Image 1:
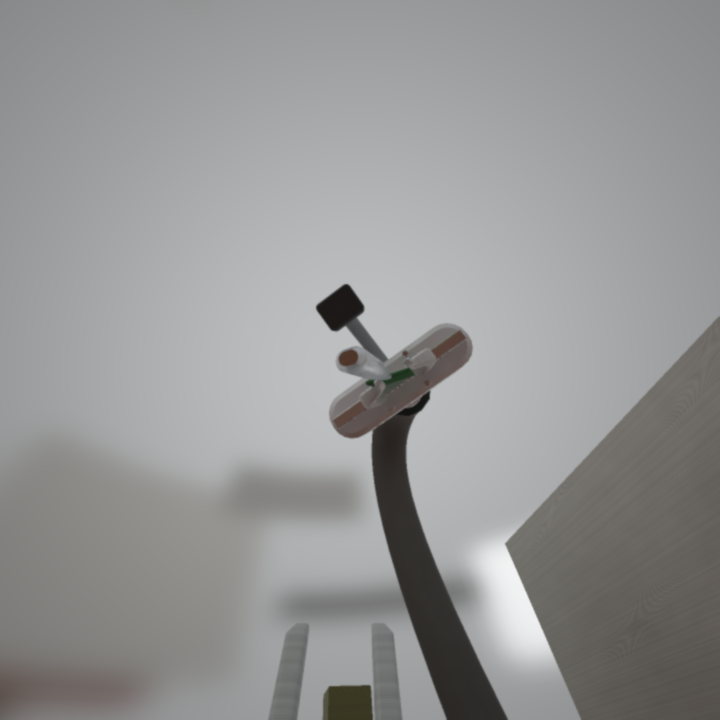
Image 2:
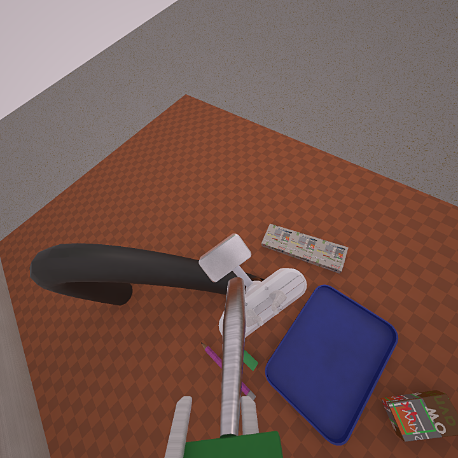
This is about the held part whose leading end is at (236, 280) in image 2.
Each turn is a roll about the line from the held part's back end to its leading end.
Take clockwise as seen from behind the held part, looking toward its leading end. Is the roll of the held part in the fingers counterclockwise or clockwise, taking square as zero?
counterclockwise
